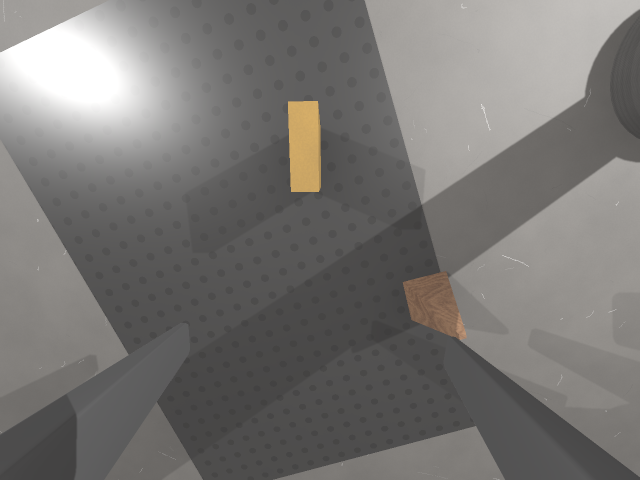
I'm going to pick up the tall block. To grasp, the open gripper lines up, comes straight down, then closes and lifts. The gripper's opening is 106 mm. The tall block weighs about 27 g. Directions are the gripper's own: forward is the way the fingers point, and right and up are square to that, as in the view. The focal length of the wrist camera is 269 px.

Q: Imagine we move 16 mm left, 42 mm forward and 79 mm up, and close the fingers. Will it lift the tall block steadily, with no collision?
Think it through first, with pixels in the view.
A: Open fingertips: [188, 145] and [401, 155]
Their height above the table: 46 mm
Way in: clear.
The fingers overlap it by 17 mm from their tips.
Width at the pads: 14 mm
Once gripped, the pads press on it head-on.
Weight: about 27 g
Center of mass: [308, 154], 0 mm horizontally from the middle of where it's gripped
The pads can hold that.
Answer: Yes.

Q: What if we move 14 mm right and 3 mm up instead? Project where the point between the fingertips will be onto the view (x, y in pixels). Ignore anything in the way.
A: [351, 338]

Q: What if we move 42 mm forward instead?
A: [319, 298]
